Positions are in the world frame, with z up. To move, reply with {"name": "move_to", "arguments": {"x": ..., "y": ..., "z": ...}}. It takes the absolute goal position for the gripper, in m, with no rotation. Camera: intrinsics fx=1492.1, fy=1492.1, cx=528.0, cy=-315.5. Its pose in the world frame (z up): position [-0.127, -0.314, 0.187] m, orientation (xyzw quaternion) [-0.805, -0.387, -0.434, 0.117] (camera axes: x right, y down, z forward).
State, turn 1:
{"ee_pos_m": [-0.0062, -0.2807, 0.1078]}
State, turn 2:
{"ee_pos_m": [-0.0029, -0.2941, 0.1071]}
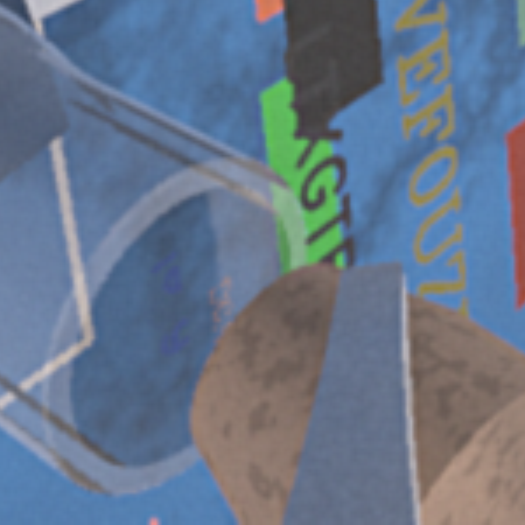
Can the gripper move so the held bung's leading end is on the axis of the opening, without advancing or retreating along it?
{"name": "move_to", "arguments": {"x": -0.0070, "y": -0.2959, "z": 0.1071}}

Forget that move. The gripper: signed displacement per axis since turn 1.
[0.0033, -0.0134, -0.0007]

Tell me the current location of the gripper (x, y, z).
[-0.0029, -0.2941, 0.1071]
